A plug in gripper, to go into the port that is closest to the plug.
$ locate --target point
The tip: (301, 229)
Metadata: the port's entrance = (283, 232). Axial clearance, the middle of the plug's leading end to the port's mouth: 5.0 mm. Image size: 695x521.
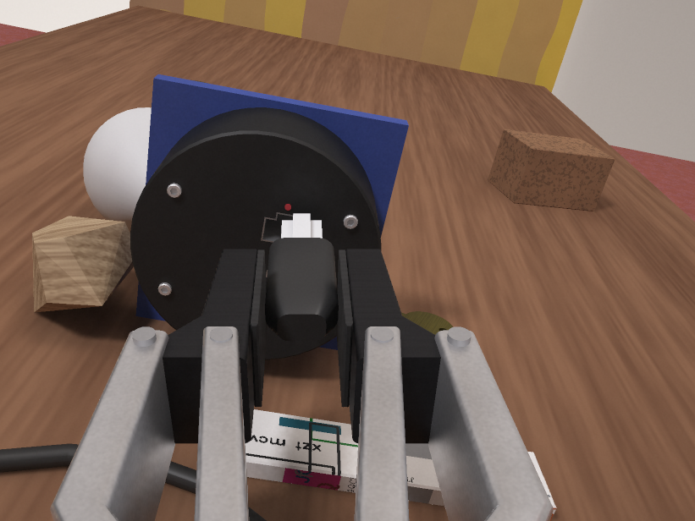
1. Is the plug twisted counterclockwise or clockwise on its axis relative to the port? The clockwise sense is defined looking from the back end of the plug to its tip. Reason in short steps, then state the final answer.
Across its tip, its midline runs from (282, 229) to (321, 229)
Matched to the port, that would run from (282, 226) to (320, 232)
So it's rolled about 10° counterclockwise
Final answer: Counterclockwise

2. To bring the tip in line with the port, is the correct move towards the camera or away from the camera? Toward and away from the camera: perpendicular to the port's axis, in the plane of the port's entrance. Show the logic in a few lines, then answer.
Tip at (301, 229), port at (283, 232)
Gap along the axis ≈ 5.0 mm
Pushed straight in, it lands at (302, 223)
Its miss has a component of 11.4 px towards the camera
Scale that way ≈ 3.04 px/mm
Offset = 11.4 / 3.04 = 3.8 mm
Final answer: Away

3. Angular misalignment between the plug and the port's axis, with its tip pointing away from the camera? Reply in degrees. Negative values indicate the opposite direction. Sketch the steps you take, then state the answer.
If it were straight, the plug would be seen about 23° from end-on
It's seen about 29° from end-on
Its back end leans 29 - 23 = 6° away from the camera, so its tip points towards the camera
Final answer: -6

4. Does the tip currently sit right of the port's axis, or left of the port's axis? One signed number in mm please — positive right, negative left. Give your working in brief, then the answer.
Tip at (301, 229), port at (283, 232)
Gap along the axis ≈ 5.0 mm
Pushed straight in, it lands at (302, 223)
Its miss has a component of 17.5 px right
Scale that way ≈ 3.29 px/mm
Offset = 17.5 / 3.29 = 5.3 mm
Final answer: 5.3

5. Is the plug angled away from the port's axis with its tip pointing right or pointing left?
Left

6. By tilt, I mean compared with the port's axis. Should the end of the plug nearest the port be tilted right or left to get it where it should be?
right

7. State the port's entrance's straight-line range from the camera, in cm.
21.2 cm

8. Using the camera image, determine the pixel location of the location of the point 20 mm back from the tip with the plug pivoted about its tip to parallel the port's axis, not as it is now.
(299, 258)
